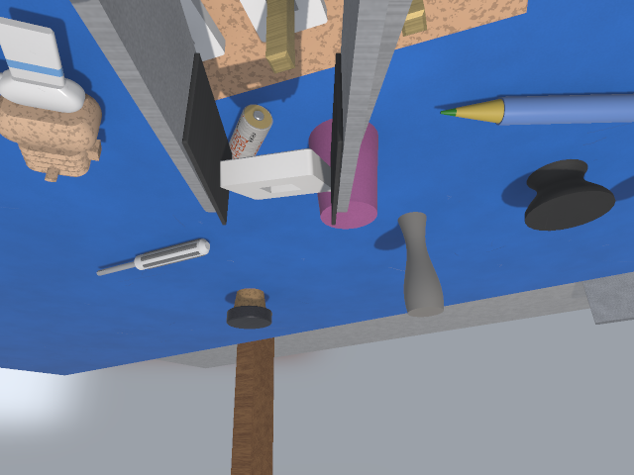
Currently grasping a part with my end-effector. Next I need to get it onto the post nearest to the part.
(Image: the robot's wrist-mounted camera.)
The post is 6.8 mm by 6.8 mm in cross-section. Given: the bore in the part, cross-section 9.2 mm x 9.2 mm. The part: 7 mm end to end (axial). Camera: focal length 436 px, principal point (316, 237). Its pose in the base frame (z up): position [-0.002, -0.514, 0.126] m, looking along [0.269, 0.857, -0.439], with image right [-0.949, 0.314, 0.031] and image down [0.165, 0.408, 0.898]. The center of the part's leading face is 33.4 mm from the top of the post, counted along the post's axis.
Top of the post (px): (280, 64)
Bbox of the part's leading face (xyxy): [217, 147, 333, 178]
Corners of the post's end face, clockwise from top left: (269, 61), (285, 56), (291, 68), (276, 73)
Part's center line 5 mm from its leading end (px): (280, 183)
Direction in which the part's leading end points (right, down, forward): [-0.07, -0.99, 0.07]
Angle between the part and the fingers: 108 deg
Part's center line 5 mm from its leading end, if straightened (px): (279, 180)
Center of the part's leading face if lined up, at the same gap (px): (279, 155)
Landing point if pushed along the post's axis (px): (280, 76)

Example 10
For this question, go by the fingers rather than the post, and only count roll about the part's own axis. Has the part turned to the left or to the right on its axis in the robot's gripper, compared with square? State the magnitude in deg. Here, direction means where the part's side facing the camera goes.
15 deg left

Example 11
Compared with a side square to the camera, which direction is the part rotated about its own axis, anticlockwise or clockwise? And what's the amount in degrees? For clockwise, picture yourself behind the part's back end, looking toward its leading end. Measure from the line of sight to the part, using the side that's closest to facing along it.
19 deg anticlockwise

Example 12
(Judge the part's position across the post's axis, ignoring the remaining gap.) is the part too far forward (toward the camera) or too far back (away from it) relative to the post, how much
too far back, 4.4 mm

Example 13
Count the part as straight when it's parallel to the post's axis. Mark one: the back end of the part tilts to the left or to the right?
right

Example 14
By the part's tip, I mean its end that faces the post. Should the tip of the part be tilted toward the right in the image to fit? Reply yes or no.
yes

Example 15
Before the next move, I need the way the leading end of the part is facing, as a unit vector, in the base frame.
[-0.08, -0.37, -0.93]

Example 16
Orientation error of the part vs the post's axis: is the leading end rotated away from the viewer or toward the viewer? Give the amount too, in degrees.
22 deg toward

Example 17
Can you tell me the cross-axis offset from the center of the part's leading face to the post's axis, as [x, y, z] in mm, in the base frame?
[-1.8, -4.0, 0.0]

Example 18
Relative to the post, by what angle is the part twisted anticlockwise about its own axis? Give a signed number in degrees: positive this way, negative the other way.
-2

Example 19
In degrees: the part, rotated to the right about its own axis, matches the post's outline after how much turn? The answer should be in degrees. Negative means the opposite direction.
-2

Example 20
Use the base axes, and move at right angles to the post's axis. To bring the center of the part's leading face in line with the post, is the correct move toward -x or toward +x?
-x
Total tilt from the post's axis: 22 deg
